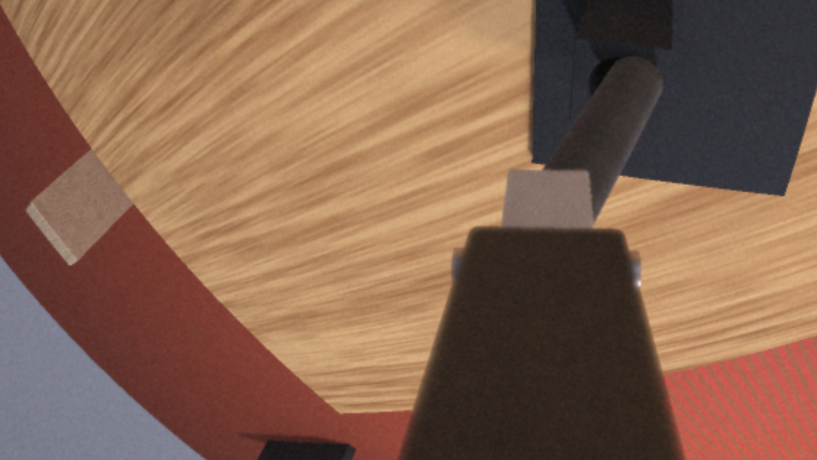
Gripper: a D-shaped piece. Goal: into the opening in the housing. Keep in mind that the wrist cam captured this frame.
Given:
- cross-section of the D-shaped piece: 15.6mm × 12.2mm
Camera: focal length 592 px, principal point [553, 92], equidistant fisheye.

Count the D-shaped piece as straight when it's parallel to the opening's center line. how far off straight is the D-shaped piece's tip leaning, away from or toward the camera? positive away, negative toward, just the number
-4.2°
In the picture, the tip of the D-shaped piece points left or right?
right
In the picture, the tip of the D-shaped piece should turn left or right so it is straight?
left
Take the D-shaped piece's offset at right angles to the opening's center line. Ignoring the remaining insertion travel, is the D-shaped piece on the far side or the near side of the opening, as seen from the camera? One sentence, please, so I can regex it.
It is on the near side.
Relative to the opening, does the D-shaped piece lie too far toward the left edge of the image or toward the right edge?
It lies too far toward the right edge.
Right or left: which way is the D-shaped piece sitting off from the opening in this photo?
right
